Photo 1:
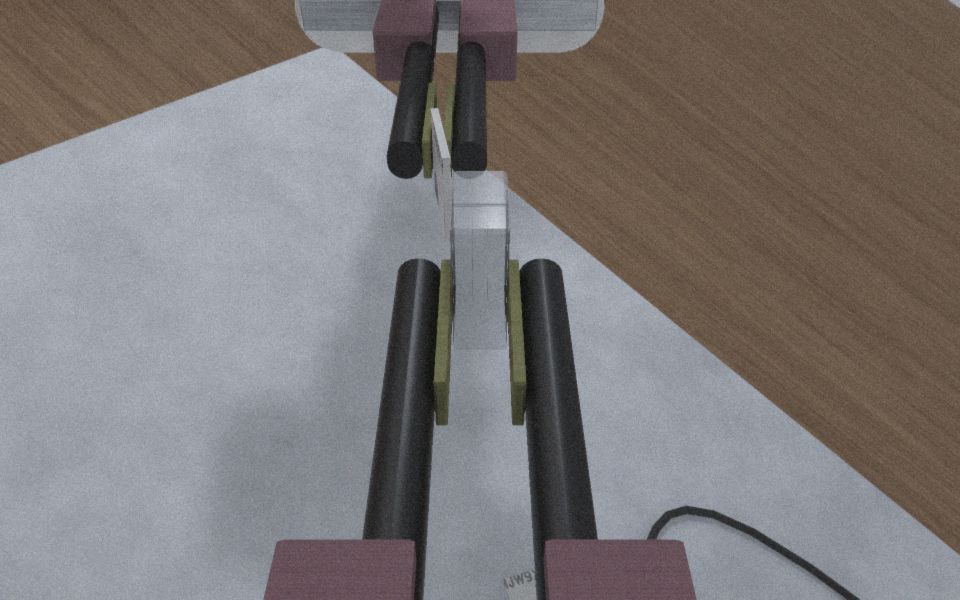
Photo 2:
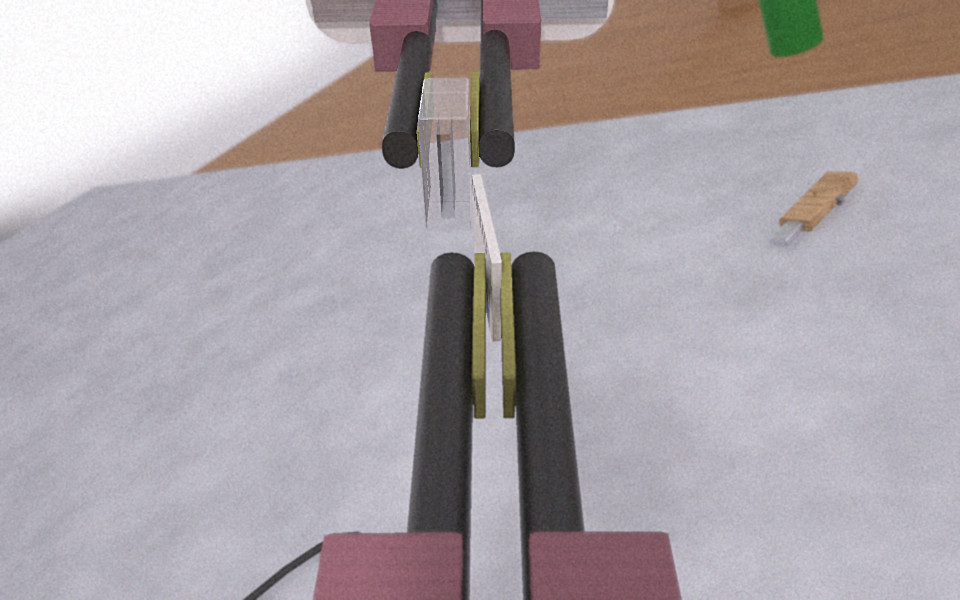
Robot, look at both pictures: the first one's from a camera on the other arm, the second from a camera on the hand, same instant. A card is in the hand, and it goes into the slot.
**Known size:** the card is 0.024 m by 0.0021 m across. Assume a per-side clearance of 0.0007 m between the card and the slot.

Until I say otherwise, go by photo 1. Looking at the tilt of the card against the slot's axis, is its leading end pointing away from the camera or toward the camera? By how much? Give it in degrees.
Toward, 4 degrees
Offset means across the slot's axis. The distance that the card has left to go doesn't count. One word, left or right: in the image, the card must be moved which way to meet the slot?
right
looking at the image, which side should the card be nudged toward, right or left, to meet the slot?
right
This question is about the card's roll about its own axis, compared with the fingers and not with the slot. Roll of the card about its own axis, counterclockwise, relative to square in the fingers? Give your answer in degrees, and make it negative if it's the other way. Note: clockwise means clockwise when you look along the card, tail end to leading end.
0
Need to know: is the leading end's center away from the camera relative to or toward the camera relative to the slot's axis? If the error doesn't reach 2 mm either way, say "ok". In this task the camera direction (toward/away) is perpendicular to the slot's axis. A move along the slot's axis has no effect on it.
ok
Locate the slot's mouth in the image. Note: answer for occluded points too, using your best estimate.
x=479, y=232
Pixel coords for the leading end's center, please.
x=447, y=200
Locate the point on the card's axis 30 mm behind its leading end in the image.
x=436, y=150
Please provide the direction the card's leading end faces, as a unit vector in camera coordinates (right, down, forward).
[0.14, 0.59, -0.80]
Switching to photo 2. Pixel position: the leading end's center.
x=477, y=214
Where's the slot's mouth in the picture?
x=445, y=177
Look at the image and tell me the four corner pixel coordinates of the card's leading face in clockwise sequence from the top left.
x=471, y=174, x=480, y=173, x=482, y=251, x=473, y=252
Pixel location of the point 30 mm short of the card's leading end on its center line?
x=495, y=297
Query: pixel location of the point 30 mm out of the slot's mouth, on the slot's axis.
x=440, y=246
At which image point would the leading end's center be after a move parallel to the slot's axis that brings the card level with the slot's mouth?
x=477, y=180
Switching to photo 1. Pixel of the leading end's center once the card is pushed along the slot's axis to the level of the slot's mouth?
x=445, y=235
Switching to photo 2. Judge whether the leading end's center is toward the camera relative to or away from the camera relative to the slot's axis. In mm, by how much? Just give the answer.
Away, 0.4 mm
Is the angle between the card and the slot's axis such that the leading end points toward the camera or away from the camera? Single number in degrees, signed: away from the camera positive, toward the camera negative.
-3
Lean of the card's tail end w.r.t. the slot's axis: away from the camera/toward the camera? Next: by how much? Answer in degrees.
Away, 3 degrees
